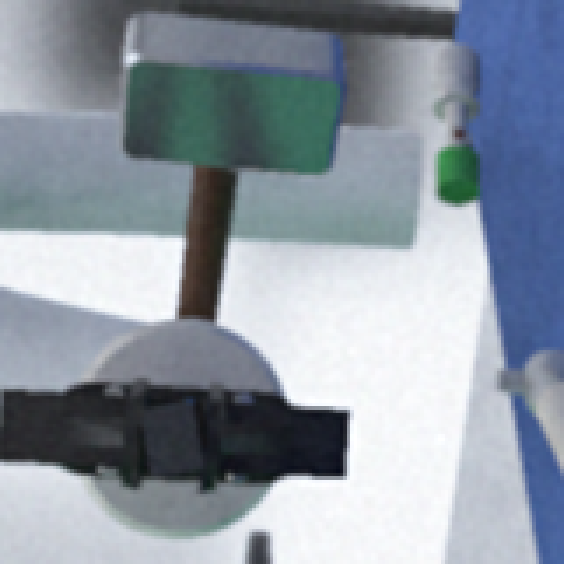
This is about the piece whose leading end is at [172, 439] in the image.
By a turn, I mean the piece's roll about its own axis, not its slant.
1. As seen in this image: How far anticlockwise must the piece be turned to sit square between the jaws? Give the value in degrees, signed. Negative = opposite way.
-14
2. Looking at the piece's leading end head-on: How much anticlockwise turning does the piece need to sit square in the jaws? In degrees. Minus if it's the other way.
-14
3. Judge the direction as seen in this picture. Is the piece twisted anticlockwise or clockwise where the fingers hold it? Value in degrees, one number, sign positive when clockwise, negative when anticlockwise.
-14
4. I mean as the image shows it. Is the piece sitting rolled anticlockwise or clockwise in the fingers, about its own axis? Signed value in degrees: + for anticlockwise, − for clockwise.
+14
